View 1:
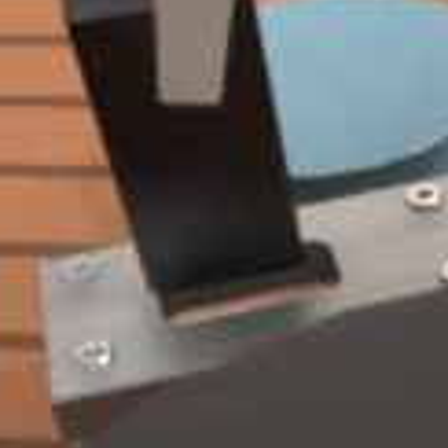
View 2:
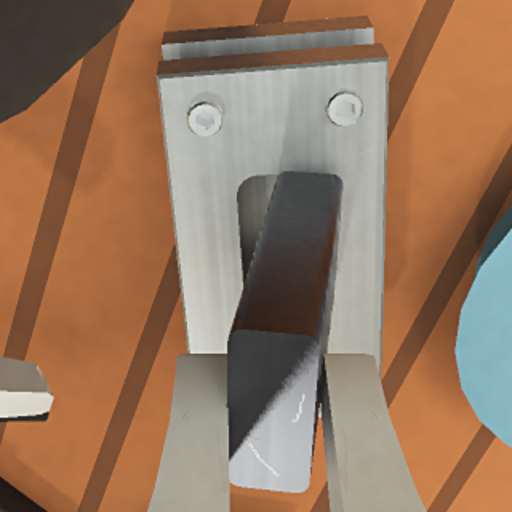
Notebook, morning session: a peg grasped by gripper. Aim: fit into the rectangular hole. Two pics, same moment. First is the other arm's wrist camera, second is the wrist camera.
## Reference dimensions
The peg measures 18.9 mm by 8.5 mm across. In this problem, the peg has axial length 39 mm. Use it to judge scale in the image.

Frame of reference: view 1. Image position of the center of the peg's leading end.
(224, 256)
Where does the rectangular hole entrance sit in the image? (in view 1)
(248, 281)
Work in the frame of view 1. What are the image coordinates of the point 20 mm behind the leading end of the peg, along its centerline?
(192, 128)
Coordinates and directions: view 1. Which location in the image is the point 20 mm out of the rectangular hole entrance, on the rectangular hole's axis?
(218, 137)
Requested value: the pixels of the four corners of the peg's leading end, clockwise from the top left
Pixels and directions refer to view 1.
(143, 245), (297, 218), (307, 266), (148, 295)
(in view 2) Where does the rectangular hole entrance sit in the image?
(282, 248)
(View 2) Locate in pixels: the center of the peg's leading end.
(306, 240)
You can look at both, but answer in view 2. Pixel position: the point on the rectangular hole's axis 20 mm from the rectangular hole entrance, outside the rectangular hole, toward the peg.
(292, 327)
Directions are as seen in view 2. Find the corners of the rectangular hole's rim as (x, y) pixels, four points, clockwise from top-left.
(235, 177), (322, 170), (324, 314), (245, 319)
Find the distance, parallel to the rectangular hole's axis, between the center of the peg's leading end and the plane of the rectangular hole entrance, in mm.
2.1 mm
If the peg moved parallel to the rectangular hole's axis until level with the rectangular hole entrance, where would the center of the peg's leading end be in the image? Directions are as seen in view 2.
(304, 233)
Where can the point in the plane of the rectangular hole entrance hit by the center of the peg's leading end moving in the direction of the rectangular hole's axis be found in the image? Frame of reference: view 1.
(227, 270)
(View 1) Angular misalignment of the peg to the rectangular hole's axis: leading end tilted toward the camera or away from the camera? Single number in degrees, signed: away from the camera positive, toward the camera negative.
10
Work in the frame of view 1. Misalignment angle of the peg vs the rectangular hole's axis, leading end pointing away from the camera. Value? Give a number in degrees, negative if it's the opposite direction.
10
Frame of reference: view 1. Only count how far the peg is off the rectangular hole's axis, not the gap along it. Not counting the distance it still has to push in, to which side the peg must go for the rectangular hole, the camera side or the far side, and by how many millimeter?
To the camera side, 3.0 mm.
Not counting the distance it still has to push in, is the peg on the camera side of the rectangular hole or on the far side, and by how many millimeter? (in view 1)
On the far side, 3.0 mm.
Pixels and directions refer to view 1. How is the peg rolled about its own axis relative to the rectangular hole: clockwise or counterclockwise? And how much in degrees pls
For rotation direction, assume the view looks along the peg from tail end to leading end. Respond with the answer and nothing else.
Clockwise, 5°
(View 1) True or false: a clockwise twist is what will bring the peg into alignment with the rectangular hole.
False
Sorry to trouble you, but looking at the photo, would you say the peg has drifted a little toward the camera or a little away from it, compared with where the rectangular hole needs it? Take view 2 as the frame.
toward
